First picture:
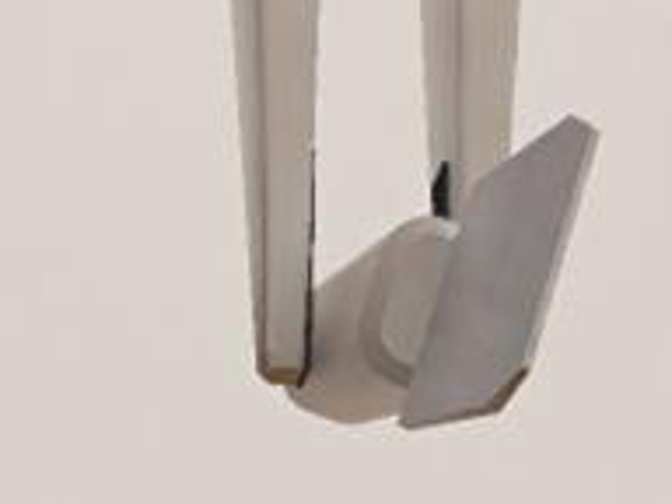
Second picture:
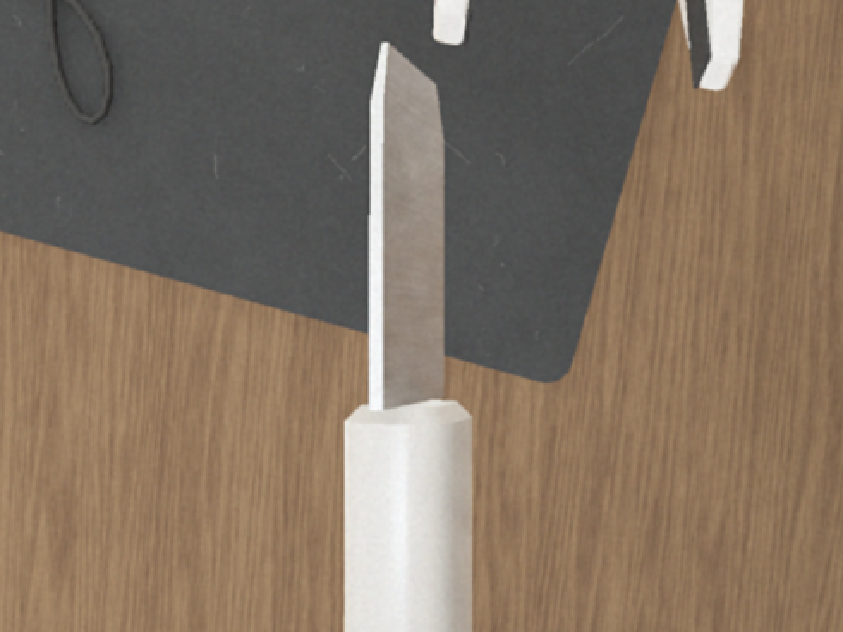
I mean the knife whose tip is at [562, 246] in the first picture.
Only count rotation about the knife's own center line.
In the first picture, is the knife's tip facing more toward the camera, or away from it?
toward

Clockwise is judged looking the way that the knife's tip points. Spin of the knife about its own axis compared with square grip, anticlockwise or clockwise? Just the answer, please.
anticlockwise
